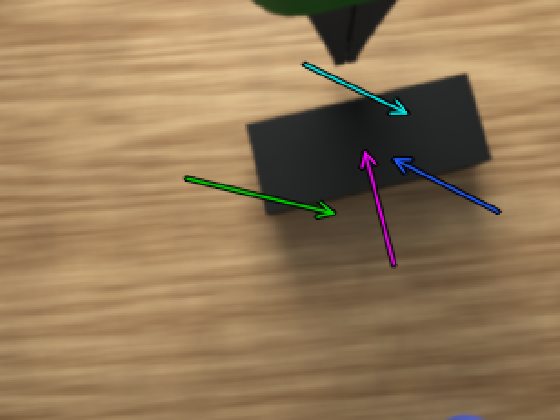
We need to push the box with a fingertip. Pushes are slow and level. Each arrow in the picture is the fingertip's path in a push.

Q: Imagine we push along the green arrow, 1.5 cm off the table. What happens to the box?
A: It slides, and turns counterclockwise by about 20° (seen from above).
